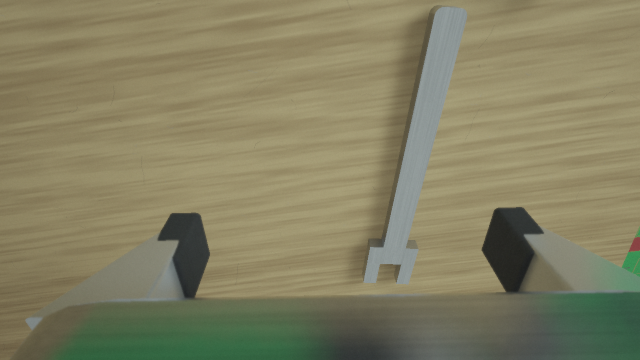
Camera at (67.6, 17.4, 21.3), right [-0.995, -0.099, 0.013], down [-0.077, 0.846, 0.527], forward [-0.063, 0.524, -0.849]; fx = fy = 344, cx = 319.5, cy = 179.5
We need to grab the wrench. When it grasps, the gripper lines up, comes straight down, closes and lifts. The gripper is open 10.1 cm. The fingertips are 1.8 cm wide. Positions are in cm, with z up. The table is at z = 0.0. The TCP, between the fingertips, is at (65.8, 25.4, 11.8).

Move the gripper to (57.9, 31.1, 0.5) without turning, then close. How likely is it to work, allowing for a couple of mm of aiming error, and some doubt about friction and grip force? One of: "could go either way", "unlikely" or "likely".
likely
